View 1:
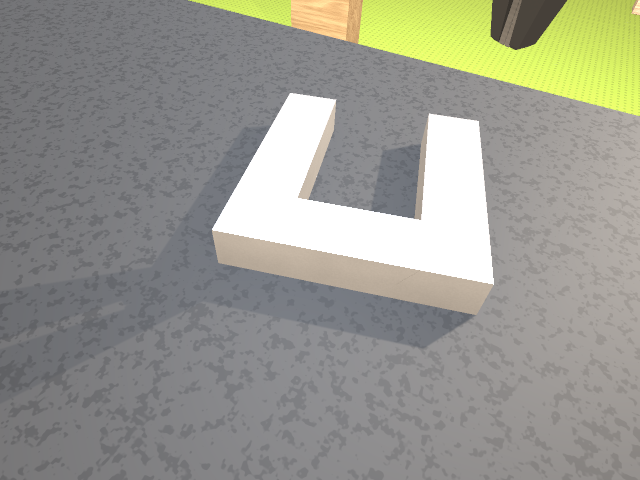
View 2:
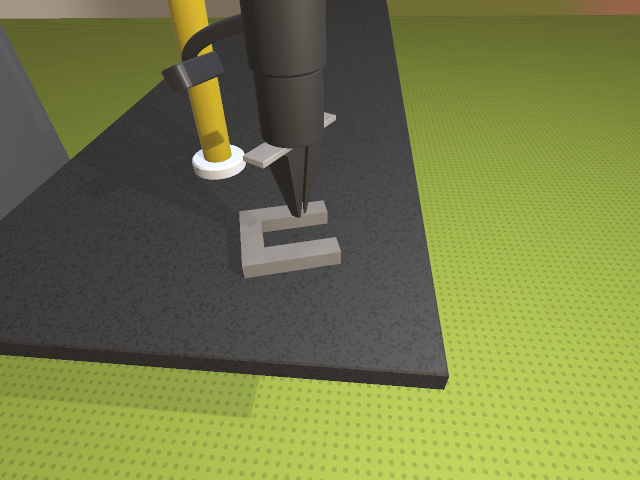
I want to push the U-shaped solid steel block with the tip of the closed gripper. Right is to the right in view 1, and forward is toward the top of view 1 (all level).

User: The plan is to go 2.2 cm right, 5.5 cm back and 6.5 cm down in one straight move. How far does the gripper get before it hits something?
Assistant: All the way
